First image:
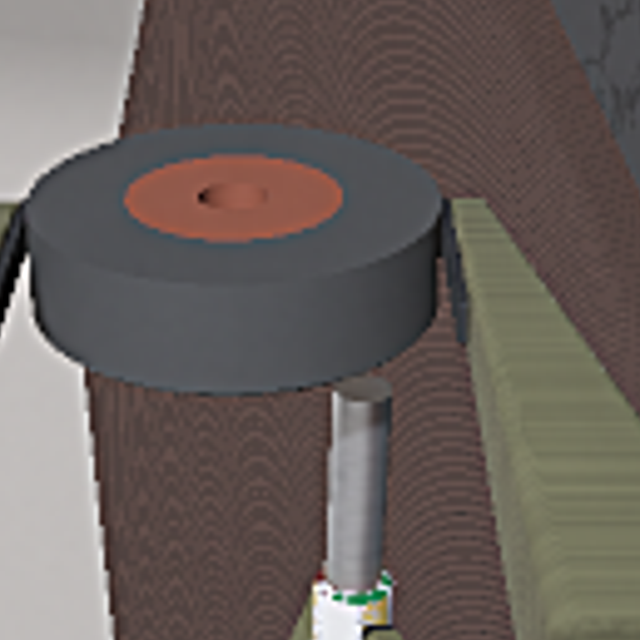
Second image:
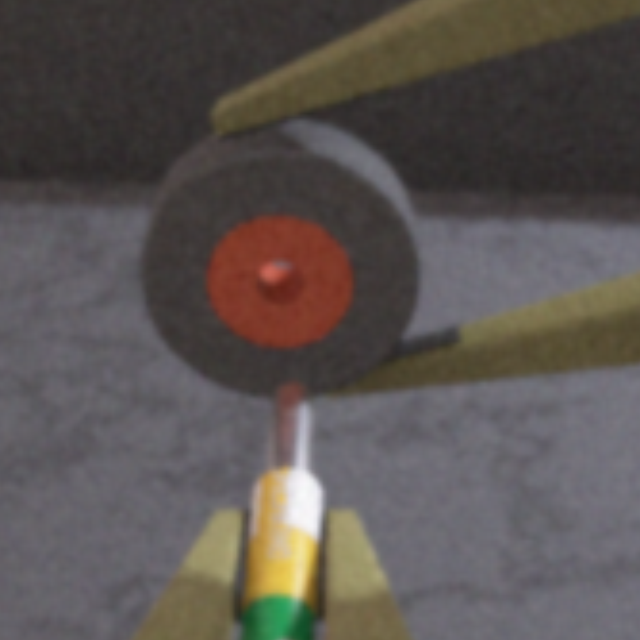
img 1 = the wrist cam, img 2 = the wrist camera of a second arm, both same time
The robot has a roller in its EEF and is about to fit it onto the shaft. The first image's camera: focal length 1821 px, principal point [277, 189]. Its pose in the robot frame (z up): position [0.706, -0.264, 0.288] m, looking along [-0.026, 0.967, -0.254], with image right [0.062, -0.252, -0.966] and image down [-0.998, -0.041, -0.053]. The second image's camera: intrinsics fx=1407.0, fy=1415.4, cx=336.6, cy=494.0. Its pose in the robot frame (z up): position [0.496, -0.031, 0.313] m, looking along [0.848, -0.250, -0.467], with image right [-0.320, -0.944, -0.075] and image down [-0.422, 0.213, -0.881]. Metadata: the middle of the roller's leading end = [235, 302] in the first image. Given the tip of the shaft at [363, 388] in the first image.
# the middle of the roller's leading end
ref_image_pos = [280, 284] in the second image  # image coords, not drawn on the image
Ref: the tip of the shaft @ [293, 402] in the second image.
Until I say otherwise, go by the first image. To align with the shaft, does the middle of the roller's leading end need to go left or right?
right
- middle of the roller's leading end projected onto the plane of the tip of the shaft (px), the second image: [277, 318]

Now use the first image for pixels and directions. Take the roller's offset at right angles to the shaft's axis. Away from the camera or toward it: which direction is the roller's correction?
Away from the camera.

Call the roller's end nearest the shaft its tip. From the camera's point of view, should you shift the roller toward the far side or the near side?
The far side
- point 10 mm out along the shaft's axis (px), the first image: [367, 304]
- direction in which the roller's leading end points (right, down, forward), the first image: [0.01, 0.92, 0.38]

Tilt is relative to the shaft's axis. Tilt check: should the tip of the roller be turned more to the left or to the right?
left
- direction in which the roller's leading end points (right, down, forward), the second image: [0.00, 0.60, -0.80]
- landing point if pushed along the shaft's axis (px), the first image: [233, 394]
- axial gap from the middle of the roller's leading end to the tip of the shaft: 10.8 mm
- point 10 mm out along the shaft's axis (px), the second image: [295, 368]

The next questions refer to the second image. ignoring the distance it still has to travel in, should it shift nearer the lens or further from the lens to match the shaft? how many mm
further from the lens, 13.5 mm

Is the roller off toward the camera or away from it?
toward
